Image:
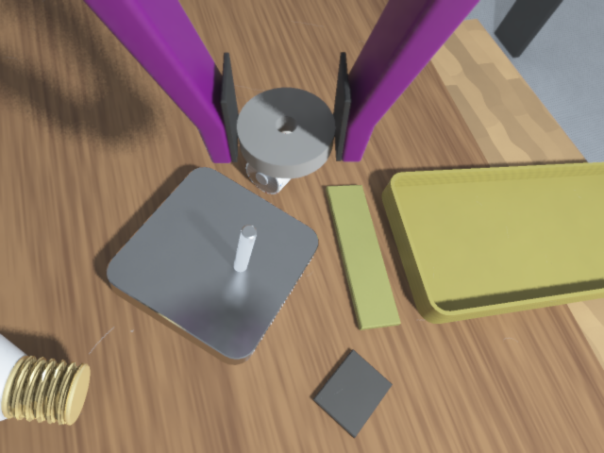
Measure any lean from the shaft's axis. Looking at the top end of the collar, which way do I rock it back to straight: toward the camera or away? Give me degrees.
Away from the camera, 4°
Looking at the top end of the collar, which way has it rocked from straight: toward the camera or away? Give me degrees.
Toward the camera, 4°
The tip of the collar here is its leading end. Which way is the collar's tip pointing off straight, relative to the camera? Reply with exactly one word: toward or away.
away
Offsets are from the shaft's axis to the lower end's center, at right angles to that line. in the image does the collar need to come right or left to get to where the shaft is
left
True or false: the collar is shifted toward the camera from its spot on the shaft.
False
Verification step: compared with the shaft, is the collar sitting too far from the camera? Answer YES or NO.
YES
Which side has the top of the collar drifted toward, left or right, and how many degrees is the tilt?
Left, 11°
